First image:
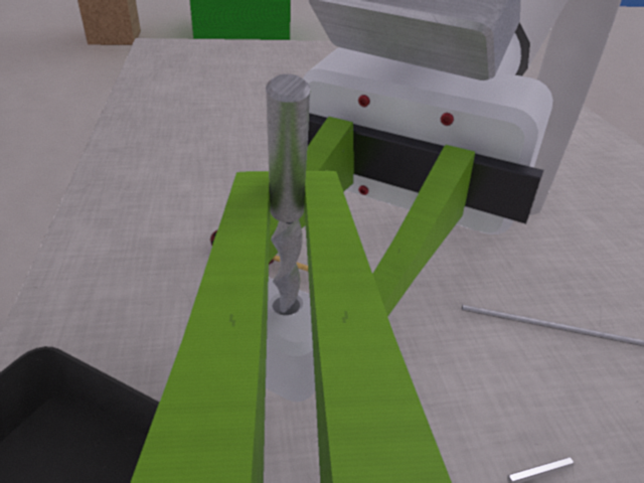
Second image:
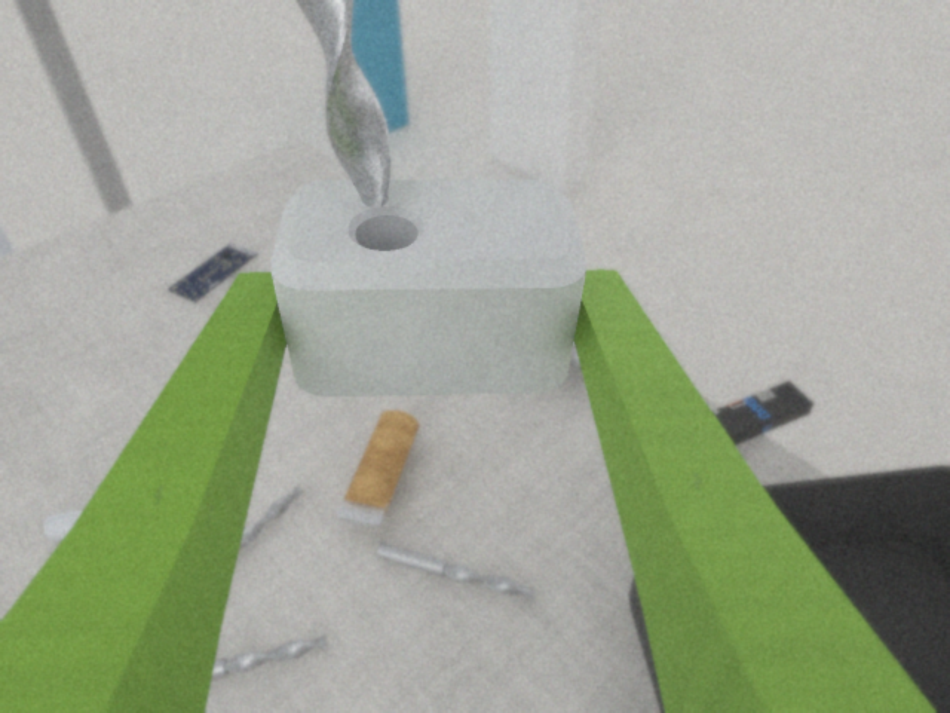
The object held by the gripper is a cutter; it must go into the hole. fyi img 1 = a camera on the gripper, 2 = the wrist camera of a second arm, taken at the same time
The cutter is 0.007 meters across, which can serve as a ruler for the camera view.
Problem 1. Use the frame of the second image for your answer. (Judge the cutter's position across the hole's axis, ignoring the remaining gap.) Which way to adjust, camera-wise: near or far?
Near.

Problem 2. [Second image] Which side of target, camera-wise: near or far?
Far.

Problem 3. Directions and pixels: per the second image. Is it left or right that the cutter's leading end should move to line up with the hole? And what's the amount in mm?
right, 1.2 mm

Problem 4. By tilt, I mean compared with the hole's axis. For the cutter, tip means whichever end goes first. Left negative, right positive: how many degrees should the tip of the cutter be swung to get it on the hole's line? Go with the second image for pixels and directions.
-9.3°

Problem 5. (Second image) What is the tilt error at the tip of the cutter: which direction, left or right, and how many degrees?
Right, 9.3°

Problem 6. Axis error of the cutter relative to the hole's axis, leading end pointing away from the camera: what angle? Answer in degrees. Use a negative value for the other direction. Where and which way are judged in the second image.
-14.8
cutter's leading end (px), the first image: [286, 301]
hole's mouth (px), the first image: [286, 303]
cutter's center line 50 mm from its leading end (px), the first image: [287, 168]
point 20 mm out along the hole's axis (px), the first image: [284, 245]
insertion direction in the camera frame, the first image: [-0.03, 0.81, 0.59]
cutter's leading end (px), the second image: [374, 198]
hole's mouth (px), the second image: [386, 227]
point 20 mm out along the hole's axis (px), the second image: [375, 66]
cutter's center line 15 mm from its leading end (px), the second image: [342, 69]
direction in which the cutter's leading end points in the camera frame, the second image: [0.16, 0.84, 0.52]
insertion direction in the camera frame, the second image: [-0.03, 0.70, 0.71]
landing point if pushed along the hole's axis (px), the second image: [376, 218]
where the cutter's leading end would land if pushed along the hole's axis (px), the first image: [286, 309]

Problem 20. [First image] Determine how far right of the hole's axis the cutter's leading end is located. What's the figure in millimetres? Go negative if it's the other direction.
0.0

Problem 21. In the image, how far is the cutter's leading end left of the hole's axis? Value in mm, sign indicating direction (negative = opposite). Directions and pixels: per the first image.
0.0

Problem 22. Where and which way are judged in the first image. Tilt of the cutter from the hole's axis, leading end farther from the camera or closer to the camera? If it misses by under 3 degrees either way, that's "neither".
farther
